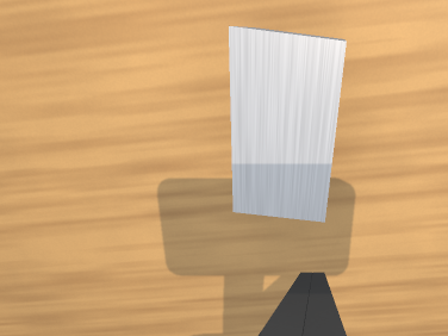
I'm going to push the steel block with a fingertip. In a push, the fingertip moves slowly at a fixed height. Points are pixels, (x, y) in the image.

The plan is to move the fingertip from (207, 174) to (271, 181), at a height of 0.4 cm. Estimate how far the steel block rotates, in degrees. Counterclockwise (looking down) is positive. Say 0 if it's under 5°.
25
